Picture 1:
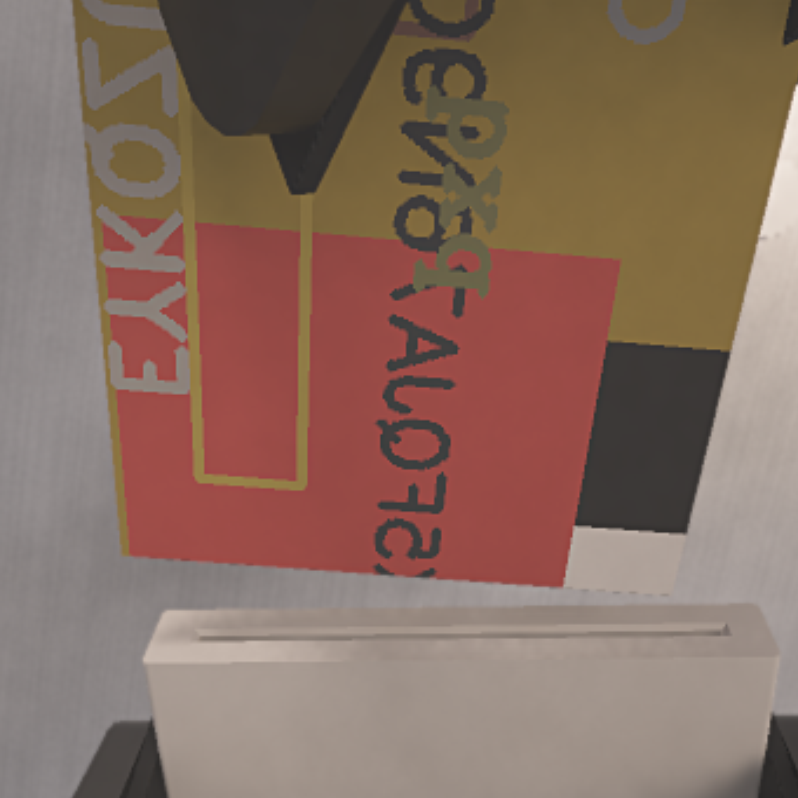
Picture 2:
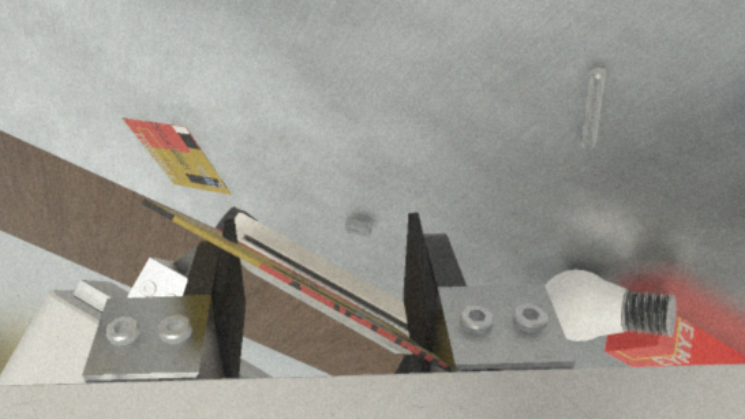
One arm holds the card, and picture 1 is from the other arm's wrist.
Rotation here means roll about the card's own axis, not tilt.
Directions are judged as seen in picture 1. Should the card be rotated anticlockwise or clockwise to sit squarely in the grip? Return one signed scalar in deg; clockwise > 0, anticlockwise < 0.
-31

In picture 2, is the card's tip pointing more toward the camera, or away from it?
away

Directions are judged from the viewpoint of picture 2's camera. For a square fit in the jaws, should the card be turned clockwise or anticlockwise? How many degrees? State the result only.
anticlockwise, 31 degrees

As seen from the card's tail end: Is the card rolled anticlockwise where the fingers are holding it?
no

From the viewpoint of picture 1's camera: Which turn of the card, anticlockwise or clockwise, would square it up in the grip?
anticlockwise
